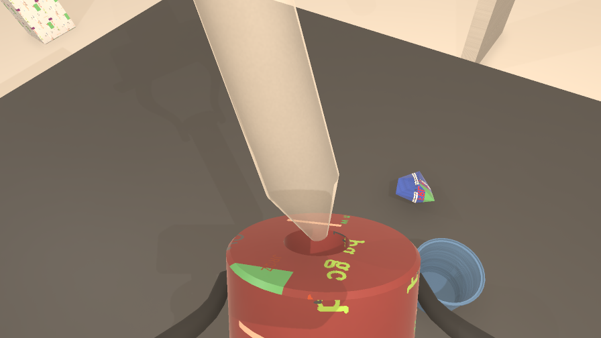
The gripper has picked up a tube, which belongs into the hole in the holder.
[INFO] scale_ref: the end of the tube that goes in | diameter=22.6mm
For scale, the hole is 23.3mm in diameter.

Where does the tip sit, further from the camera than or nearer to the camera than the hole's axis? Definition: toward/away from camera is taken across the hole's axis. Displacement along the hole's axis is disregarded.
nearer

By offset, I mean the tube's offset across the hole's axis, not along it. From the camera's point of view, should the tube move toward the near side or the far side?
Toward the far side.

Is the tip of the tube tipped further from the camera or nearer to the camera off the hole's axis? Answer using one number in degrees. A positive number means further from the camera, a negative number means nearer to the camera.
15

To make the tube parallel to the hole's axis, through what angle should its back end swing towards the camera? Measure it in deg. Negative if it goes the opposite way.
-15

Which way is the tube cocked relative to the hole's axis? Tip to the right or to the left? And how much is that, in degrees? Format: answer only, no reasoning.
15° right

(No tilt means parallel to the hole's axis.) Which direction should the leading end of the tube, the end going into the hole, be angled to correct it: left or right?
left
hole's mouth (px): (316, 241)
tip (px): (319, 235)
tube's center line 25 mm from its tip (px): (297, 168)
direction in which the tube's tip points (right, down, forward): [0.27, 0.87, 0.41]
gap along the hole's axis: 6 mm
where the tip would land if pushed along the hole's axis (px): (318, 251)
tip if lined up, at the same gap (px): (316, 225)
